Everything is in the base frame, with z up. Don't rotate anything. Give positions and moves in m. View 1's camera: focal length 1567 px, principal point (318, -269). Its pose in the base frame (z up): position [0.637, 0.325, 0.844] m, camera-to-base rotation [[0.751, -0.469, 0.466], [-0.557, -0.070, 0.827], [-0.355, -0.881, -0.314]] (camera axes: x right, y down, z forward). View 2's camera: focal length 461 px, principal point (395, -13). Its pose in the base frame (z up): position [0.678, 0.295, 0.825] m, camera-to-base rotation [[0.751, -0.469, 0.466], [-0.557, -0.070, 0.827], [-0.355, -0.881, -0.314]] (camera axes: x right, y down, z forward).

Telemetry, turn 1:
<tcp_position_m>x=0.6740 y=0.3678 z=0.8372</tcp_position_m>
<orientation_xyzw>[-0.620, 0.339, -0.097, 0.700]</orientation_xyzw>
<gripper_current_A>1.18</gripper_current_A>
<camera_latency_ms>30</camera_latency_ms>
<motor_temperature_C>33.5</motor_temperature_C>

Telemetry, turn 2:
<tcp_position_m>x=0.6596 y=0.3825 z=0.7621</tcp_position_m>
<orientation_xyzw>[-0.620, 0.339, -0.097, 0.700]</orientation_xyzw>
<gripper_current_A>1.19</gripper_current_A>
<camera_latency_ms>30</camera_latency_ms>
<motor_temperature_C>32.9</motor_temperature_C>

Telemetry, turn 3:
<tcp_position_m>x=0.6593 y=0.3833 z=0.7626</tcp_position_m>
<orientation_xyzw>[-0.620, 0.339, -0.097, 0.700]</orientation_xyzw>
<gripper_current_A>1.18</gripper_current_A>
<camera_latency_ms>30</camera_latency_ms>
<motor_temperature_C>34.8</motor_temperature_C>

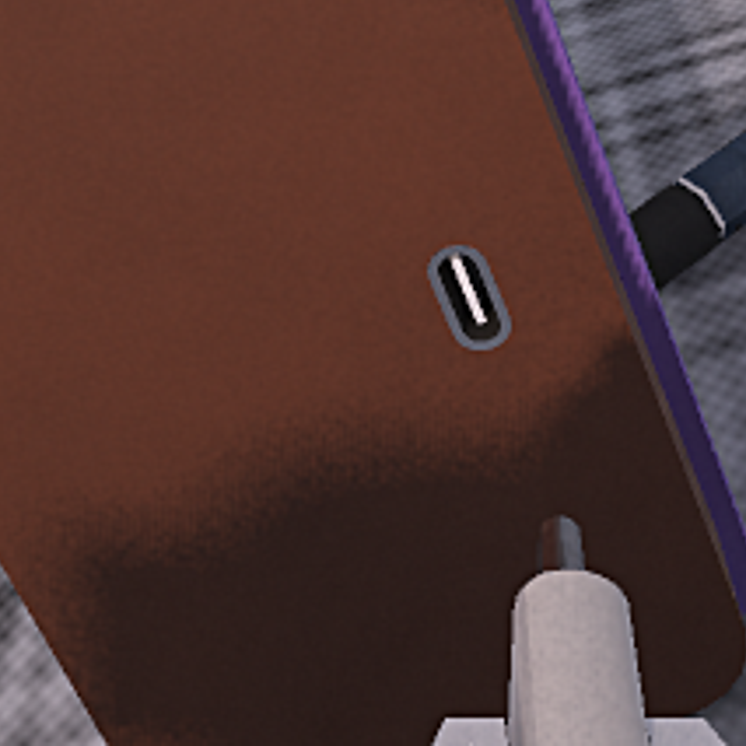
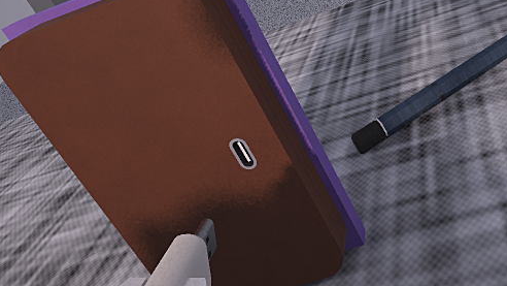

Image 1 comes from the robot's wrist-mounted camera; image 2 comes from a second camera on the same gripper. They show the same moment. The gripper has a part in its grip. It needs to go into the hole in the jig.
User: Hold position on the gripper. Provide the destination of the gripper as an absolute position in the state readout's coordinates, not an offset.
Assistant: x=0.6593 y=0.3833 z=0.7626
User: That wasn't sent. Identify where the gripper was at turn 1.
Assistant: x=0.6740 y=0.3678 z=0.8372
